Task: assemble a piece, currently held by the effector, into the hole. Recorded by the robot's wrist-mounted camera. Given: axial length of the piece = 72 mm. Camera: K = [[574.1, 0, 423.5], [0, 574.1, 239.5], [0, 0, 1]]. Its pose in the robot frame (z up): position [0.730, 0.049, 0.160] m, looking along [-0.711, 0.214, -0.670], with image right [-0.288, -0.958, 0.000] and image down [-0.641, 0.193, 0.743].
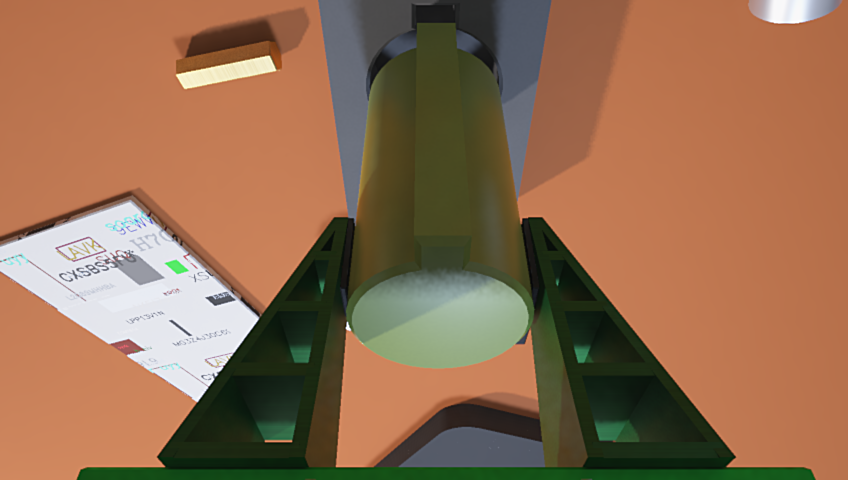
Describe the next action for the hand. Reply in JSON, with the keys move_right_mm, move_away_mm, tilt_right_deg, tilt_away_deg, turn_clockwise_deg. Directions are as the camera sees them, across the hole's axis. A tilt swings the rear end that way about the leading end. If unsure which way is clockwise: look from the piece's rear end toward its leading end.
{"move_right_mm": 0.0, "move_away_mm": 0.4, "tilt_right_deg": 0, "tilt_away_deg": 0, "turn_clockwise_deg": 0}
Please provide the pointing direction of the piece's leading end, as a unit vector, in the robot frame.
[0.00, 0.00, -1.00]
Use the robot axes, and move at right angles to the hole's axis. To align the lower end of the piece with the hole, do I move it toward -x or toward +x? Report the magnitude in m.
0.0003 m -x
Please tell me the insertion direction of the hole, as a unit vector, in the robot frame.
[0.00, 0.00, -1.00]
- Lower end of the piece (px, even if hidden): (434, 102)
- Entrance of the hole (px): (434, 89)
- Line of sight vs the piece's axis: 35°
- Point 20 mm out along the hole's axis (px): (435, 133)
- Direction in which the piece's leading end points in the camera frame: [0.00, -0.74, 0.67]
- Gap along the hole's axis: 0.0070 m
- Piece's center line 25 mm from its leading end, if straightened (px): (435, 162)
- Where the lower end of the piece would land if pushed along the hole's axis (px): (434, 88)
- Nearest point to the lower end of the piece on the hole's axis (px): (434, 103)
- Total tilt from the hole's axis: 0°
